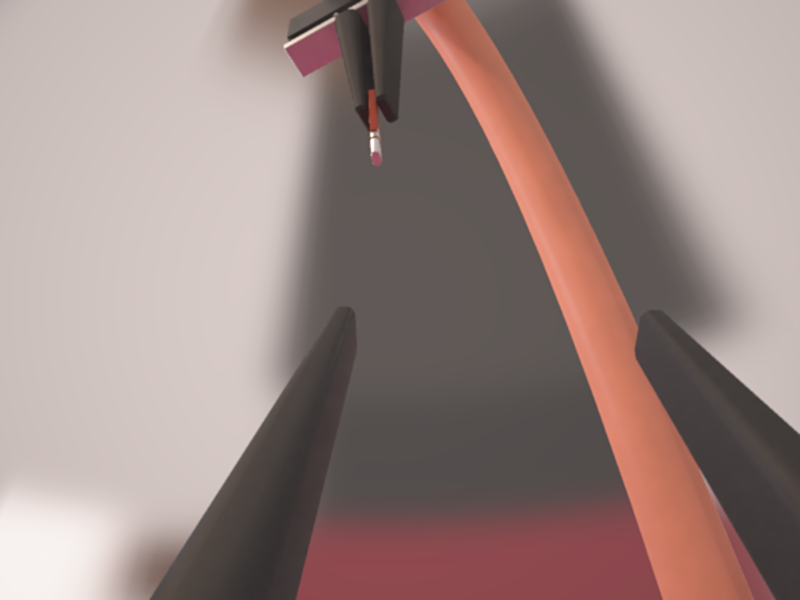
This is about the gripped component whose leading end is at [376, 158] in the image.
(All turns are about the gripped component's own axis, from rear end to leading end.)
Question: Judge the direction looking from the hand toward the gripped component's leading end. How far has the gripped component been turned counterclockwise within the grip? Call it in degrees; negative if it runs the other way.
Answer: 17
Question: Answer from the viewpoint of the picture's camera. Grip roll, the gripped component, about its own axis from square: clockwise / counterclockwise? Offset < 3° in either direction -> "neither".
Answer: Clockwise
